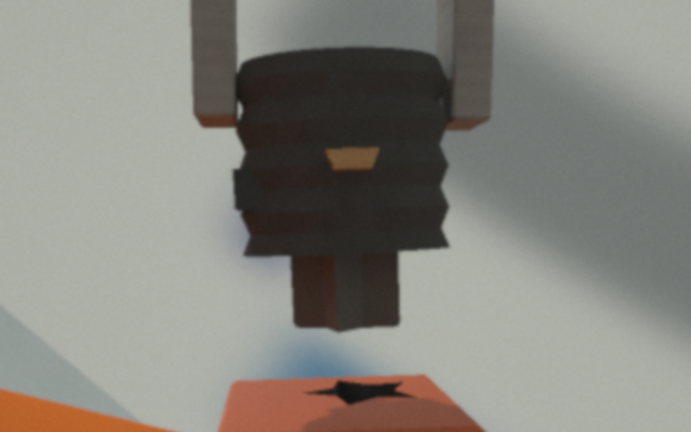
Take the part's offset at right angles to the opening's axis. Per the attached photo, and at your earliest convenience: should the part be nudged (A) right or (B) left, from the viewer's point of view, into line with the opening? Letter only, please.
A
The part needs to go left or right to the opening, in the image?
Right
